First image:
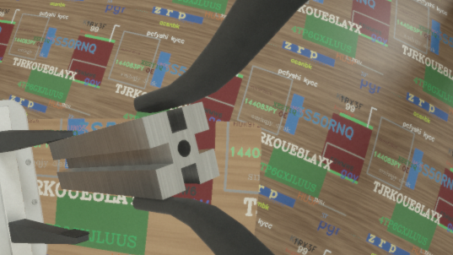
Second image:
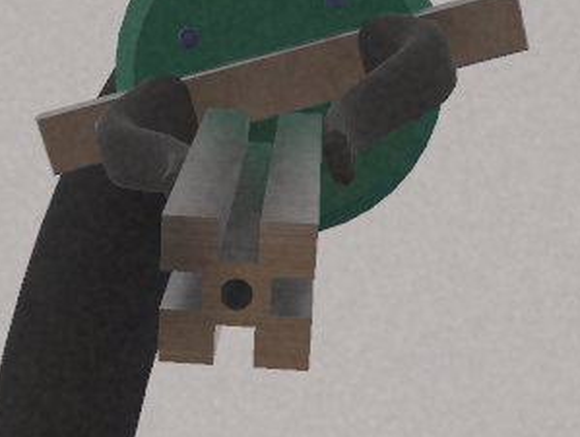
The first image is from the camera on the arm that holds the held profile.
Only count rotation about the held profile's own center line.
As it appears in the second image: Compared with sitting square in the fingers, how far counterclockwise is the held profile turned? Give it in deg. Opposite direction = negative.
-18
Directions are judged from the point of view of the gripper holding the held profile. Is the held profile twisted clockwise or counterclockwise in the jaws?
counterclockwise
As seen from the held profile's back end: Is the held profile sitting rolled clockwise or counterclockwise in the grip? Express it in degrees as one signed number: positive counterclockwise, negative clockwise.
18
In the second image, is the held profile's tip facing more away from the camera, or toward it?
toward
